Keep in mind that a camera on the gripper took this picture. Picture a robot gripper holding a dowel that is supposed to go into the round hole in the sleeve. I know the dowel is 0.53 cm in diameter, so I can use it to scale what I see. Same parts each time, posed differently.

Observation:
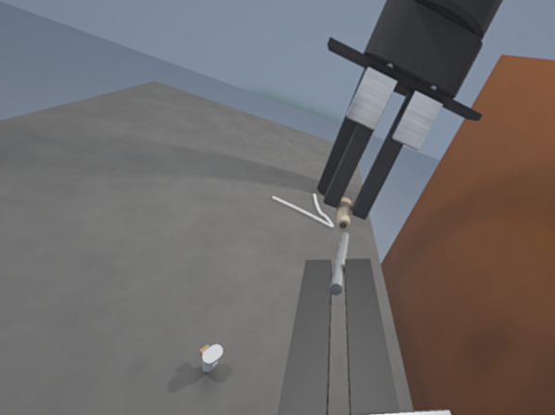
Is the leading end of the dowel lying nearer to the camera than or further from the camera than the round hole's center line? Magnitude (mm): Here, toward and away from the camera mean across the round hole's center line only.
1.2 mm nearer

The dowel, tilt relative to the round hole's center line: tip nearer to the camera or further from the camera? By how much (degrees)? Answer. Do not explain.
14 degrees further

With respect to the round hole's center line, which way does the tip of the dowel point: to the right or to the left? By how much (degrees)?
3 degrees right

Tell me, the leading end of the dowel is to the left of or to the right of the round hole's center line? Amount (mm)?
1.6 mm right
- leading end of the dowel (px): (345, 236)
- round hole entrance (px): (343, 225)
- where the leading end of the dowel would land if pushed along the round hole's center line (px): (345, 224)

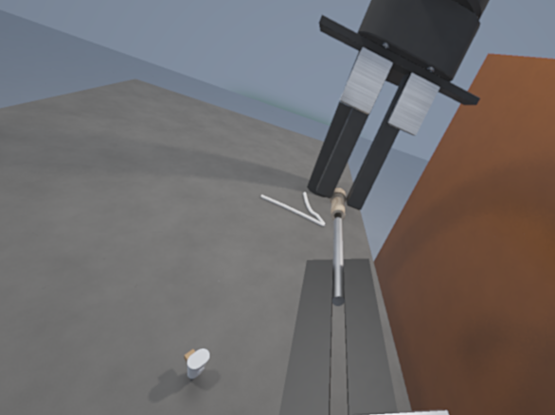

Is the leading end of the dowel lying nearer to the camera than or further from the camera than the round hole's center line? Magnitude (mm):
0.0 mm

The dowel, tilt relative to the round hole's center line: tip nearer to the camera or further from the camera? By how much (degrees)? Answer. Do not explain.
0 degrees

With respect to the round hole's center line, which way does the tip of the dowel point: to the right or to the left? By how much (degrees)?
0 degrees

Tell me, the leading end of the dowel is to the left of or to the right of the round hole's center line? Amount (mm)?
0.0 mm
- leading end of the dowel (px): (338, 221)
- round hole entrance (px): (337, 215)
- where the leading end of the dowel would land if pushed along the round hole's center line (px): (337, 215)

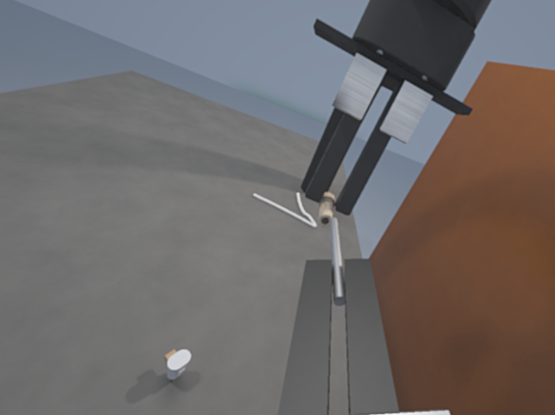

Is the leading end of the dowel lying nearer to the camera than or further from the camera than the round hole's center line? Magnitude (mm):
3.5 mm nearer

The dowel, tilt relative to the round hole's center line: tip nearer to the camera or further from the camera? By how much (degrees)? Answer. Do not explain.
0 degrees

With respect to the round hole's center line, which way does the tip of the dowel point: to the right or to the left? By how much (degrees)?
3 degrees left

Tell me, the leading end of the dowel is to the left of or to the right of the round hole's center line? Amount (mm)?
5.4 mm right
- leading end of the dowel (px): (333, 221)
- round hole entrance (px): (325, 220)
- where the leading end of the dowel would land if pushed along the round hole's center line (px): (333, 216)

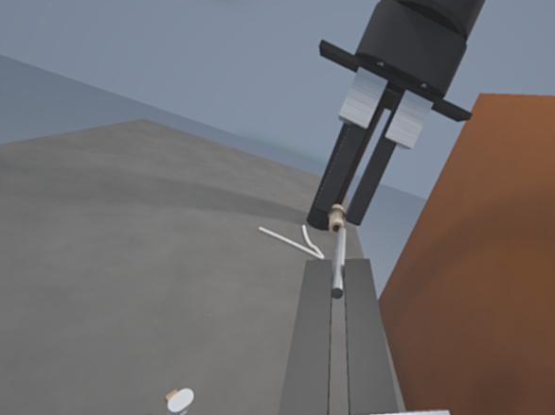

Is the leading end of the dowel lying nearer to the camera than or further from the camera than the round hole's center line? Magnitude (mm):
1.3 mm further

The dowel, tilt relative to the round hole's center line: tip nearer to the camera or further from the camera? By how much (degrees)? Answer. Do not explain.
0 degrees

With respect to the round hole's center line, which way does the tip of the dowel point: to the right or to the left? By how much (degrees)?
3 degrees right

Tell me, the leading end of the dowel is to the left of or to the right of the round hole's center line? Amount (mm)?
3.9 mm right
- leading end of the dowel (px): (342, 231)
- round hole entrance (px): (336, 228)
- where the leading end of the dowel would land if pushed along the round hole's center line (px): (342, 230)

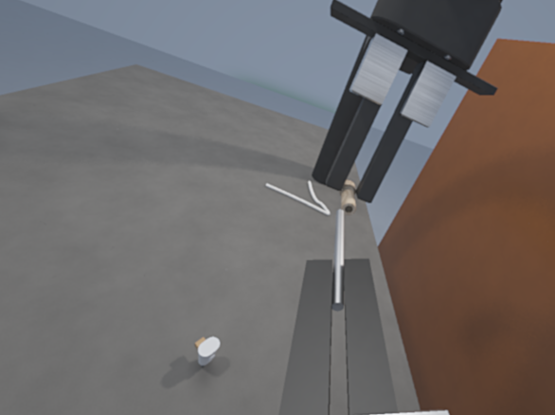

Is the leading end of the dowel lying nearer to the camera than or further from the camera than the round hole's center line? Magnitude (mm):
0.9 mm nearer

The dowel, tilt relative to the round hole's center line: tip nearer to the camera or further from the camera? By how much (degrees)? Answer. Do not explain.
5 degrees nearer

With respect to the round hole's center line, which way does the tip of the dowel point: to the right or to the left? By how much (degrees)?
1 degree right

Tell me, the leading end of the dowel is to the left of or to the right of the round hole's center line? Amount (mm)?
5.9 mm left
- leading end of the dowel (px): (340, 212)
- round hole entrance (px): (348, 209)
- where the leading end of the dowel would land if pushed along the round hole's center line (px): (340, 208)

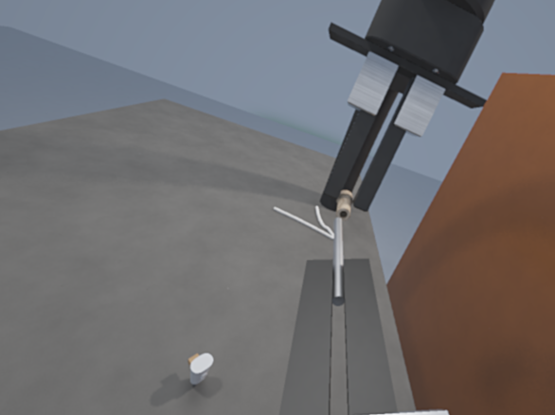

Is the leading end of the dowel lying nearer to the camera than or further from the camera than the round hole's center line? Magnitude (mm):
1.8 mm further

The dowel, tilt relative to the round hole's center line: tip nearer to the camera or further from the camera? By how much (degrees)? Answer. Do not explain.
4 degrees nearer

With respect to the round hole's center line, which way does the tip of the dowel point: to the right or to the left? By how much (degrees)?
4 degrees left

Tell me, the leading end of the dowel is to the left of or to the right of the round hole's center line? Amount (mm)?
3.1 mm left
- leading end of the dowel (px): (338, 221)
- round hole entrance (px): (343, 214)
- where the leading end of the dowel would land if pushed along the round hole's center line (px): (338, 216)

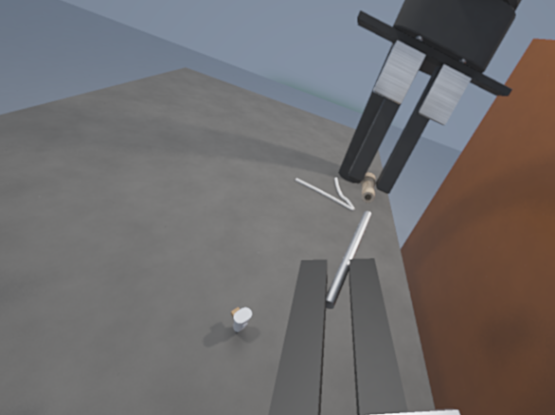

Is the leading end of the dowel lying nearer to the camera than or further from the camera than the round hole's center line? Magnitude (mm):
1.8 mm nearer

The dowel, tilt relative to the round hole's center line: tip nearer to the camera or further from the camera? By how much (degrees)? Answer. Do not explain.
5 degrees nearer

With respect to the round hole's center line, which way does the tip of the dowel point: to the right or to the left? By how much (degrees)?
13 degrees right
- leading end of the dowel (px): (367, 214)
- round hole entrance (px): (368, 197)
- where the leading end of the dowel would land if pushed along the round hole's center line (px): (368, 195)

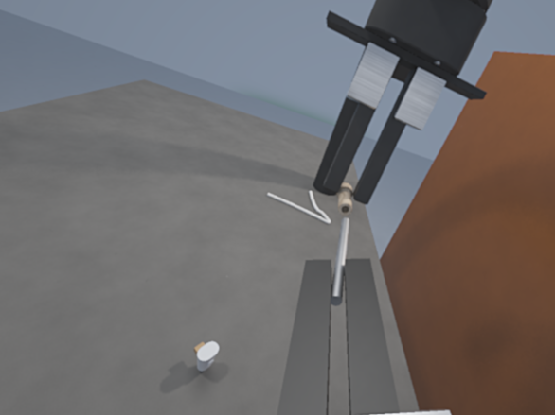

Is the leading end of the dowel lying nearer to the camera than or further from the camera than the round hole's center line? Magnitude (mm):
3.5 mm further

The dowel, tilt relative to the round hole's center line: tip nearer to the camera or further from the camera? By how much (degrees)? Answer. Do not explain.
0 degrees

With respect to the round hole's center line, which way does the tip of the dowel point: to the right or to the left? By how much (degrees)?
4 degrees right
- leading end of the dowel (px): (345, 221)
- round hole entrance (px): (345, 209)
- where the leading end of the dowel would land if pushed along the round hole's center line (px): (345, 213)
